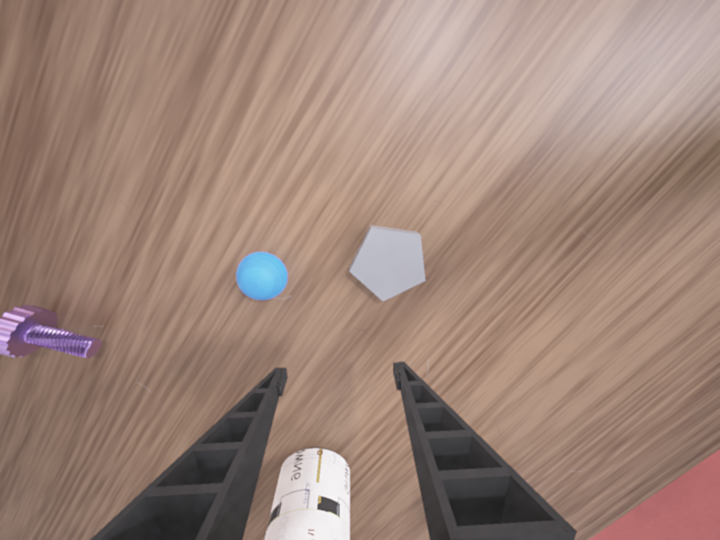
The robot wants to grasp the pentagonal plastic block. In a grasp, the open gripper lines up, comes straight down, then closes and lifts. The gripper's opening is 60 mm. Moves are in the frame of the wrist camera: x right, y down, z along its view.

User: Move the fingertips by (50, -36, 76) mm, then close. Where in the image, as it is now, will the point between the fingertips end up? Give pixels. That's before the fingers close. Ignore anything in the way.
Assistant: (406, 295)

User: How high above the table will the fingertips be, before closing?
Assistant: 7 mm

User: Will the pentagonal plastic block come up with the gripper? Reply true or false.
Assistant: false

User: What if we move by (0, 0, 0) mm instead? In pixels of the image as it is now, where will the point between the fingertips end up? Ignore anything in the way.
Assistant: (340, 369)

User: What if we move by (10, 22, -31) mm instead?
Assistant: (356, 441)

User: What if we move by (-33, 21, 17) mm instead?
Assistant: (290, 393)

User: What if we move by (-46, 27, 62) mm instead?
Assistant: (287, 376)
